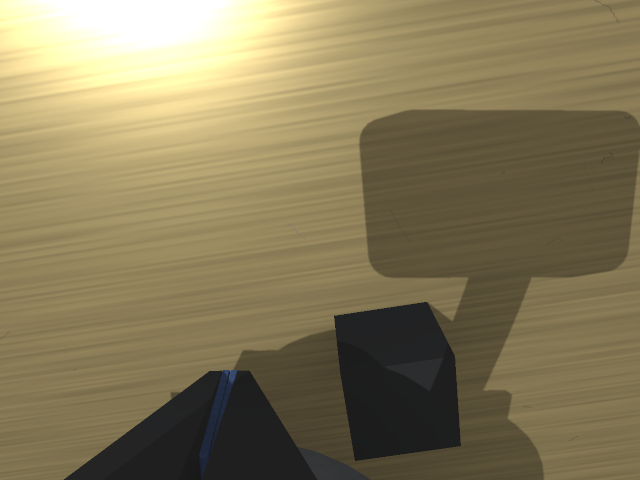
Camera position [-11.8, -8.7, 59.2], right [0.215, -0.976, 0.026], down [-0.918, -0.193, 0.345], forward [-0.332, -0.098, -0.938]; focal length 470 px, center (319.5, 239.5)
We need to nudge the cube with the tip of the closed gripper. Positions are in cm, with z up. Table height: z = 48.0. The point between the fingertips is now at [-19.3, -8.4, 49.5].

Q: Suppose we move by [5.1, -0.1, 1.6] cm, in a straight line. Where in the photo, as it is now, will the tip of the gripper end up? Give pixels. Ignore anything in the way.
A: [267, 209]

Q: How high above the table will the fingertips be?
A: 3.2 cm

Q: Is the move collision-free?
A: Yes.

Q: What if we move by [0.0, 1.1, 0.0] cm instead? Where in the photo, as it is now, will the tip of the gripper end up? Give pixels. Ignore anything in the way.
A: [186, 378]
